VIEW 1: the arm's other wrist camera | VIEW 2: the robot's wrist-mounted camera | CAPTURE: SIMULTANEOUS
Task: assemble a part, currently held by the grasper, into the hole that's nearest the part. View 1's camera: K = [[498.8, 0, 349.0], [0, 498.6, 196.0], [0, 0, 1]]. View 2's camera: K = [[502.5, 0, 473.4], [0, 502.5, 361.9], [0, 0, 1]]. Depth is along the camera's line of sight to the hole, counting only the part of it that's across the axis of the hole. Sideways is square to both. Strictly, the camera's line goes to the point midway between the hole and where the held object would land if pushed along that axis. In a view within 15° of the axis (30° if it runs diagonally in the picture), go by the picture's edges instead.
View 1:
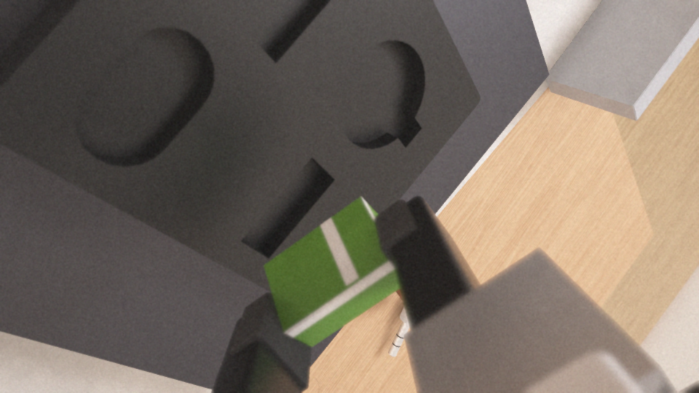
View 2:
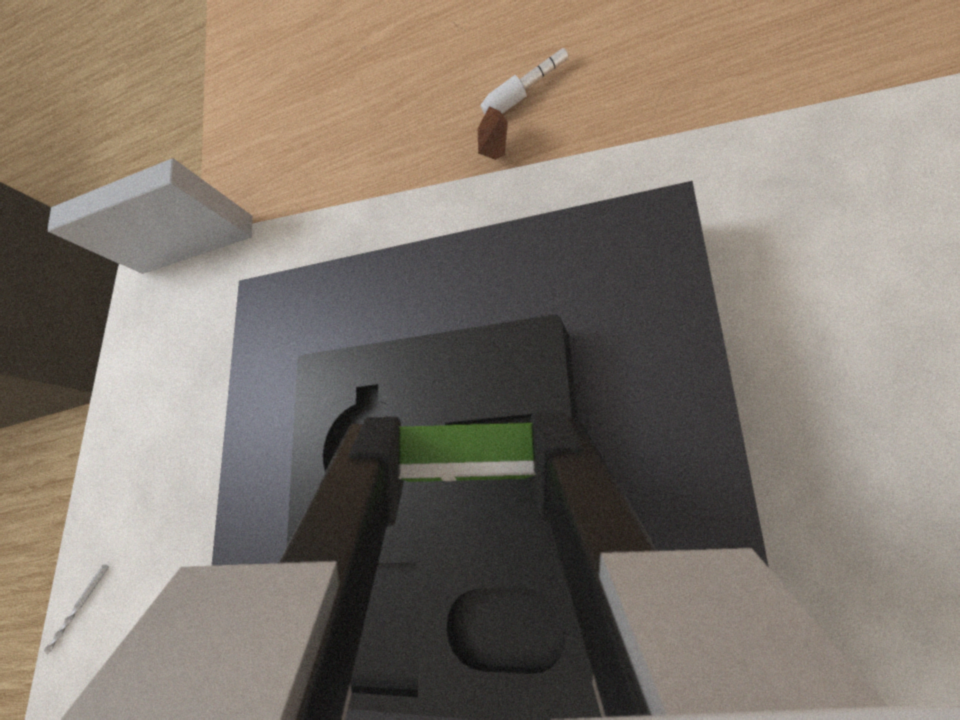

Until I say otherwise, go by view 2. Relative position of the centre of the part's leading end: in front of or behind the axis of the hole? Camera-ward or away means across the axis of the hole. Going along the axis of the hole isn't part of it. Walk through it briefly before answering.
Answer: View 2: leading end at (466, 458), hole at (493, 438)
View 1: leading end at (322, 240), hole at (289, 209)
Let g be the gap along the axis, d the offset away from view 2's camera, and s the offset downward in view 2
s ≈ 8.6 mm
In view 2 it looks 5.1 mm out along the axis: 0.3 g + 0.95 d - 0.07 s = 5.1
In view 1 it looks 13.1 mm out along the axis: 0.68 g + 0.24 d - 0.7 s = 13.1
Solving: g = 29.3 mm, d = -3.2 mm
Answer: in front

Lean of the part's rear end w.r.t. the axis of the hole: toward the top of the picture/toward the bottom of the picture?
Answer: up

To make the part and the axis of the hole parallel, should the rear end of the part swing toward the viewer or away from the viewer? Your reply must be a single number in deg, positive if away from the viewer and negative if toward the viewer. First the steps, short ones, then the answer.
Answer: Leading end at (466, 458)
20 mm back along its center line: (466, 451)
If it were straight, that would be at (441, 451)
The difference has a component of 22.0 px toward the viewer
At about 3.55 px/mm, that's 22.0 / 3.55 = 6.2 mm
Its rear end leans asin(6.2 / 20) = 18° that way, so its leading end points away from the viewer
Answer: 18

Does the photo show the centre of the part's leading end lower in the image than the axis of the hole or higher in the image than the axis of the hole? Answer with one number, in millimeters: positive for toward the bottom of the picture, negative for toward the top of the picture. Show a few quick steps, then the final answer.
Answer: Leading end at (466, 458), hole at (493, 438)
Gap along the axis ≈ 29.5 mm
Pushed straight in, it lands at (494, 465)
Its miss has a component of 24.6 px toward the bottom of the picture
Scale that way ≈ 2.85 px/mm
Offset = 24.6 / 2.85 = 8.6 mm
Answer: 8.6
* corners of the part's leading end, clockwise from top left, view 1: (265, 263), (359, 197), (378, 217), (289, 279)
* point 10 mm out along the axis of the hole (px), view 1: (305, 222)
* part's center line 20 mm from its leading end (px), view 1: (345, 293)
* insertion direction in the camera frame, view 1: [-0.59, -0.43, 0.68]
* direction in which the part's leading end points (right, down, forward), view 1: [-0.34, -0.65, 0.68]
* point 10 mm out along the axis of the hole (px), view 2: (484, 435)
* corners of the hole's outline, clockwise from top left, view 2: (444, 422), (542, 412), (545, 456), (446, 463)
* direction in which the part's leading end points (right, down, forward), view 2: [-0.01, 0.27, 0.96]
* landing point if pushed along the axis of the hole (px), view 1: (273, 196)

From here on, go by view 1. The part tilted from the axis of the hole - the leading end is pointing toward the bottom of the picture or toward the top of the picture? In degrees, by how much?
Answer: up, 19°

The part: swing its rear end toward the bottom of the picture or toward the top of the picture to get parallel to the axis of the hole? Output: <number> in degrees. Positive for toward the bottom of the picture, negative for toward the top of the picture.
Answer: -19
